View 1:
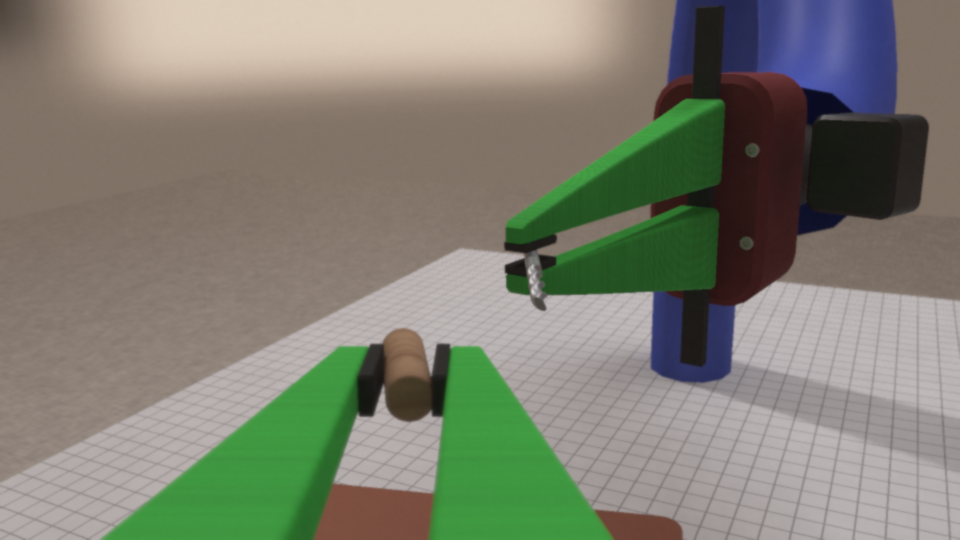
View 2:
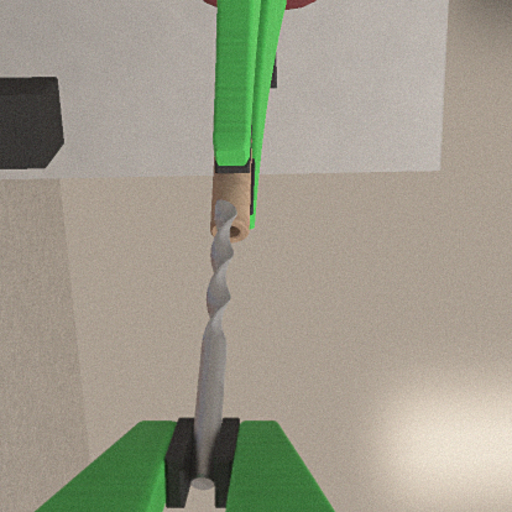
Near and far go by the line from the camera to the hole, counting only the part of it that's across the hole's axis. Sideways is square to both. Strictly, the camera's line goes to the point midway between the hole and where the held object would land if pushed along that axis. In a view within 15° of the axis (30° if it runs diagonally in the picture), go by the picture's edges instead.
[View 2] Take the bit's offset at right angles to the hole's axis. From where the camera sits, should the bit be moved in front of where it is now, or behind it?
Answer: behind
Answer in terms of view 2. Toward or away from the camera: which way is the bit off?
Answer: Toward the camera
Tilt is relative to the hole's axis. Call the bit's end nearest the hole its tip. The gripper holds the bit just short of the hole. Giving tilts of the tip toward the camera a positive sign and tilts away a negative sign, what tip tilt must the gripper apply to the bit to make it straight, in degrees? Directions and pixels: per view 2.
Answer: +9°
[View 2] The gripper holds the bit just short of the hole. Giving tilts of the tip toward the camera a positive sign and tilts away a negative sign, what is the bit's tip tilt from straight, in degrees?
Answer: -9°
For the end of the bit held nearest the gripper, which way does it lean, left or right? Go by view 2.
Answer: left
